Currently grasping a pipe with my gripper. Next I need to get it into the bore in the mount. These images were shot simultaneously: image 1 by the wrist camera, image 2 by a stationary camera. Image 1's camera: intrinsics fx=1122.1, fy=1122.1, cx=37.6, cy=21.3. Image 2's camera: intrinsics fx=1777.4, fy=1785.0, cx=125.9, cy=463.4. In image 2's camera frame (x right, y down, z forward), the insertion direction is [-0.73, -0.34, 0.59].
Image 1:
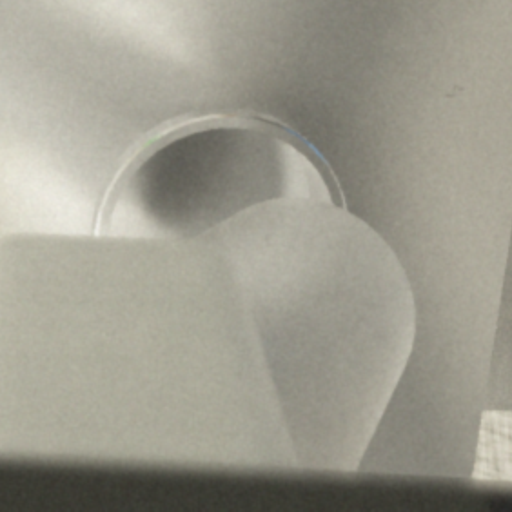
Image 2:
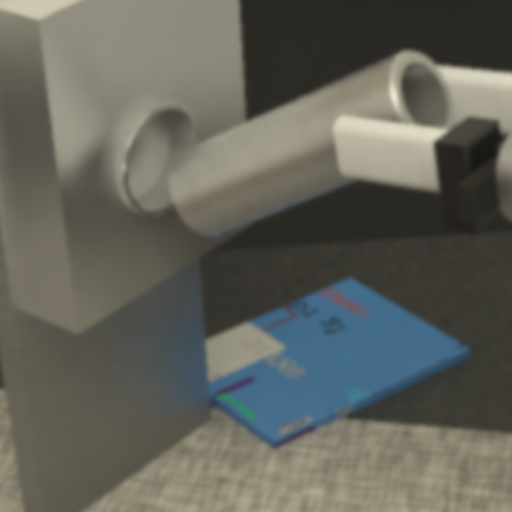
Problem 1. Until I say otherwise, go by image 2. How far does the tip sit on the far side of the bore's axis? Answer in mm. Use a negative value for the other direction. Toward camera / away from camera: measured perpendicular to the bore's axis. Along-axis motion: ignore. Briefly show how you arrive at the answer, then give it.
Image 2: tip at [201, 193], bore at [163, 159]
Image 1: tip at [299, 307], bore at [222, 238]
Let g be the gap along the axis, d the offset away from image 2's camera, and s the offset downward in image 2
s ≈ 6.8 mm
In image 2 it looks 16.6 mm out along the axis: 0.78 g + 0.63 d = 16.6
In image 1 it looks 4.2 mm across the axis (right is positive): 0.94 d + 0.34 s = 4.2
Solving: g = 19.7 mm, d = 2.0 mm
=> 2.0
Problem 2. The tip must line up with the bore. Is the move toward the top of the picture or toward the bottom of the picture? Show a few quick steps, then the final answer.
Tip at [201, 193], bore at [163, 159]
Gap along the axis ≈ 19.7 mm
Pushed straight in, it lands at [160, 179]
Its miss has a component of 19.1 px toward the bottom of the picture
Scale that way ≈ 2.82 px/mm
Offset = 19.1 / 2.82 = 6.8 mm
=> Up
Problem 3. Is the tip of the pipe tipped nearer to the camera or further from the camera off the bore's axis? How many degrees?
Further, 11°
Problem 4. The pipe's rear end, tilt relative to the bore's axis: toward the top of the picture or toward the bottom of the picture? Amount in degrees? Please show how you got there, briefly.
Tip at [201, 193]
50 mm back along its center line: [306, 148]
If it were straight, that would be at [313, 230]
The difference has a component of 76.1 px toward the top of the picture
At about 3.03 px/mm, that's 76.1 / 3.03 = 25.1 mm
Its rear end leans asin(25.1 / 50) = 30° that way, so its tip points toward the bottom of the picture
=> Up, 30°
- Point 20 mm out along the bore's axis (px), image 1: [256, 293]
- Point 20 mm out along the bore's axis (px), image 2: [205, 173]
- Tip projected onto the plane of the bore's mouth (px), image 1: [262, 253]
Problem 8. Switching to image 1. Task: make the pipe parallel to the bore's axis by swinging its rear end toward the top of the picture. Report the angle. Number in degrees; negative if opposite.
-11
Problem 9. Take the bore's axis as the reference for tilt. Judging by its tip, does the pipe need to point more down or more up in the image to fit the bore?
up
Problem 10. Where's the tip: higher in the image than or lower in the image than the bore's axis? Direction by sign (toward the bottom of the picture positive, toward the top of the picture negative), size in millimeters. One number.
2.7
